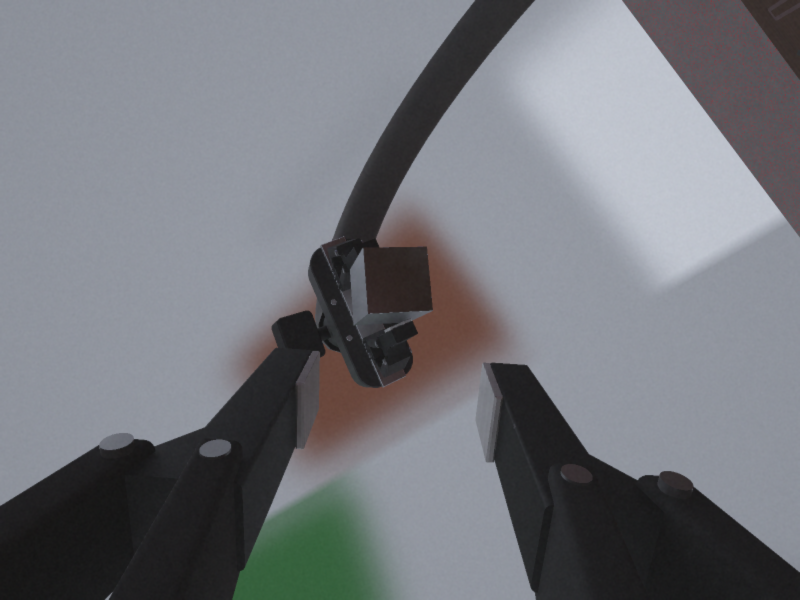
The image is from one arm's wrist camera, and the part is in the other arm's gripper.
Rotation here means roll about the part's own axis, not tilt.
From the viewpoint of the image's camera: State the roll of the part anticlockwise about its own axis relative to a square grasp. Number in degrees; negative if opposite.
-20

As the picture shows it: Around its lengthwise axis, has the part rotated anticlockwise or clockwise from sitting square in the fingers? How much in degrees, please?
Clockwise, 20°

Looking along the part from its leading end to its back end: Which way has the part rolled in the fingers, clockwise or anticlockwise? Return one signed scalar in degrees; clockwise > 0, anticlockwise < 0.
20

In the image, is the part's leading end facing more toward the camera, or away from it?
Toward
